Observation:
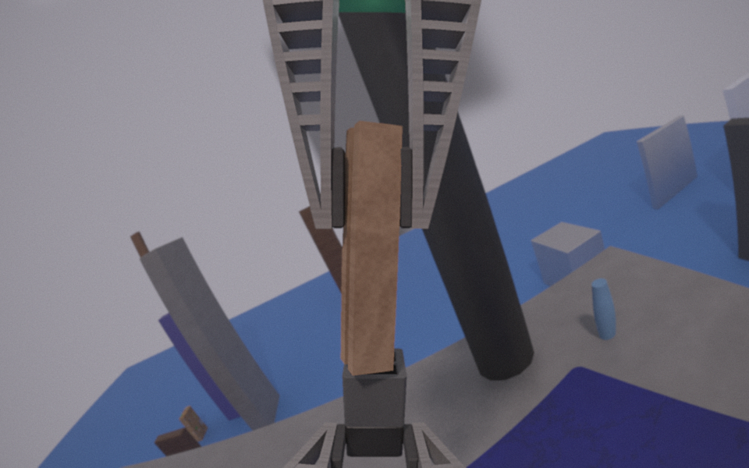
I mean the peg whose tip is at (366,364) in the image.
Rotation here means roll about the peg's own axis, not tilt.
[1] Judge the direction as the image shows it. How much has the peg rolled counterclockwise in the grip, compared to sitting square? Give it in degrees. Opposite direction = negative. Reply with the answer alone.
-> +20.8
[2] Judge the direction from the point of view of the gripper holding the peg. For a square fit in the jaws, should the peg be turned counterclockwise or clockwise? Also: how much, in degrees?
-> Clockwise, 20.8°
